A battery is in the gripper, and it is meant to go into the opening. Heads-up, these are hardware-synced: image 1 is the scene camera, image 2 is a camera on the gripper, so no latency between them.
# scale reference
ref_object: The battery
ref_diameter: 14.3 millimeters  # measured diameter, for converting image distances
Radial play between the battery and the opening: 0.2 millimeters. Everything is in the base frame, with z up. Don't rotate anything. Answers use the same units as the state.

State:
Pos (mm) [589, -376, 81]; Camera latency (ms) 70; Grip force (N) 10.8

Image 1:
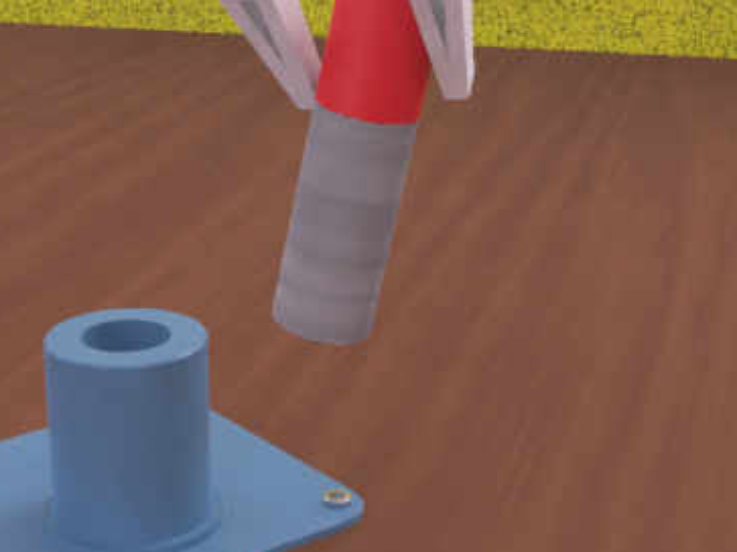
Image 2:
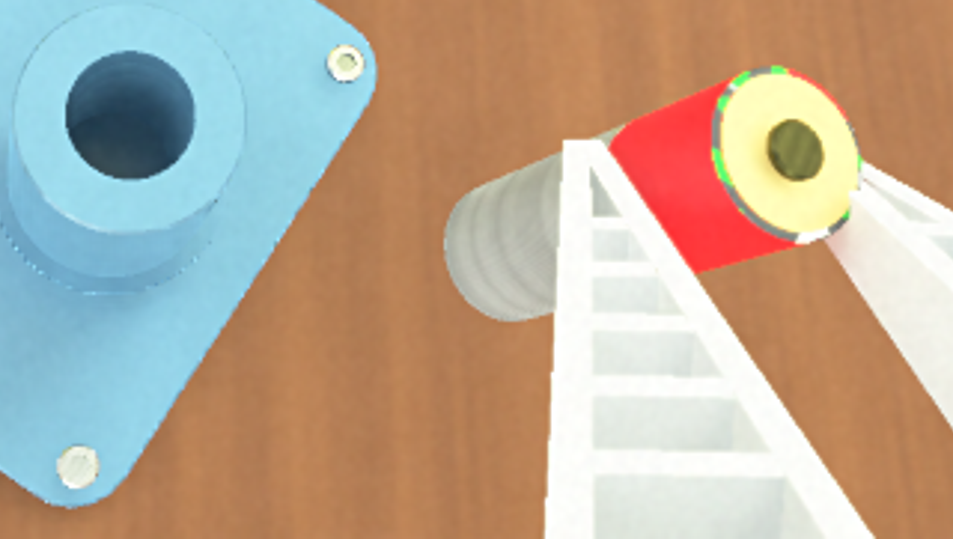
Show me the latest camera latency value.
70 ms
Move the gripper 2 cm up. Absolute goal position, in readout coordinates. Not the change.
[589, -376, 101]
